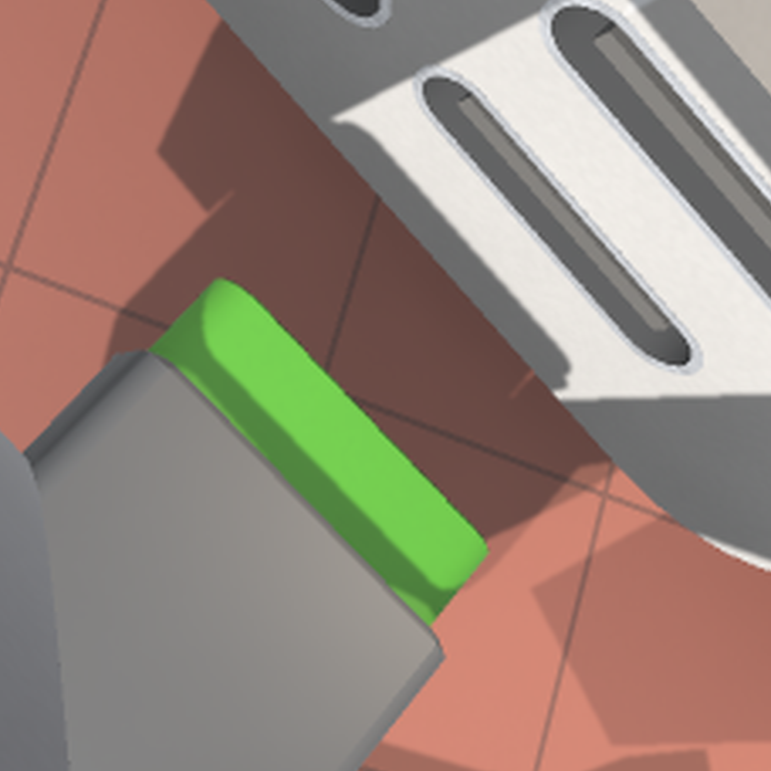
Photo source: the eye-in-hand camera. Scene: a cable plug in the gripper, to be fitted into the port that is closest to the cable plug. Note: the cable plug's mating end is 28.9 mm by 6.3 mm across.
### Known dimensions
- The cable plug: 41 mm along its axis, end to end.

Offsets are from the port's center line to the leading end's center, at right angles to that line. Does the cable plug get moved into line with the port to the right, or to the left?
right
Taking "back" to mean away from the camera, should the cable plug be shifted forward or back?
forward
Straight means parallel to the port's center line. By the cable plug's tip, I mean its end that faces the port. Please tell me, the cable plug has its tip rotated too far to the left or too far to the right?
Too far to the left.
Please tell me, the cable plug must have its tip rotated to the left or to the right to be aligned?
To the right.
